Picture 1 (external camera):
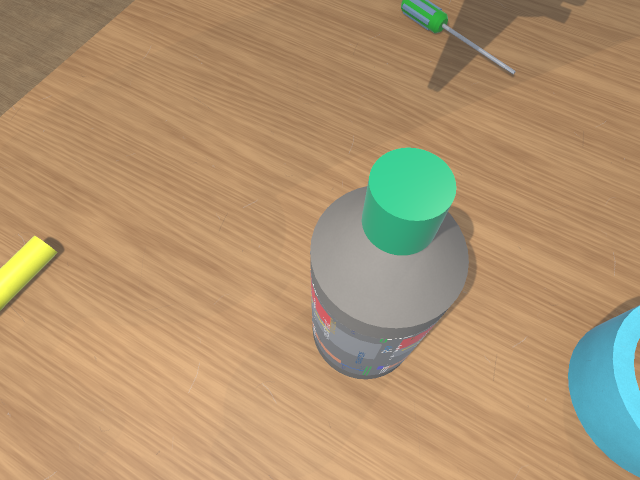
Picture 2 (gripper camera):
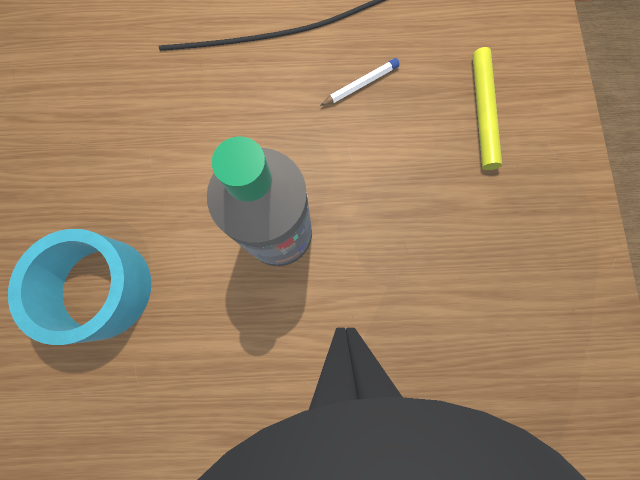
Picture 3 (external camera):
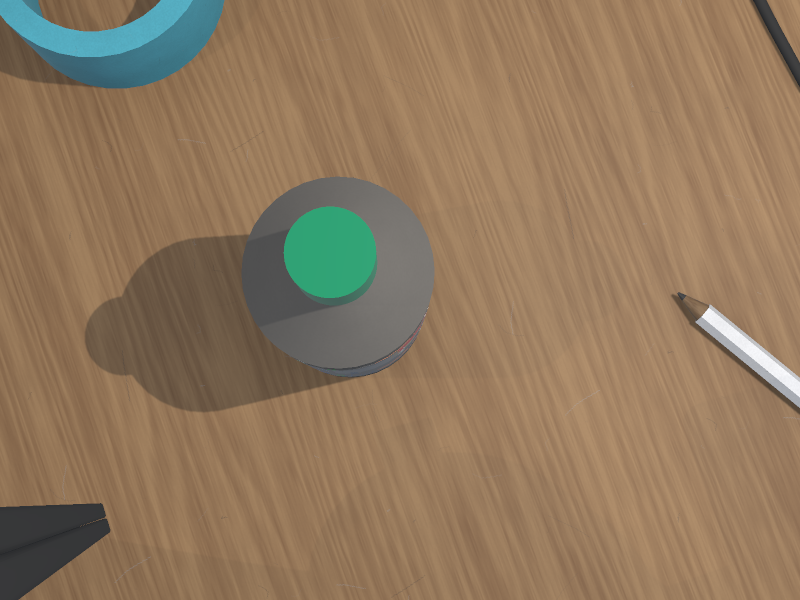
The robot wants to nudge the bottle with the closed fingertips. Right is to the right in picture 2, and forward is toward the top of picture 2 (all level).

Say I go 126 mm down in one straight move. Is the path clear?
Yes.
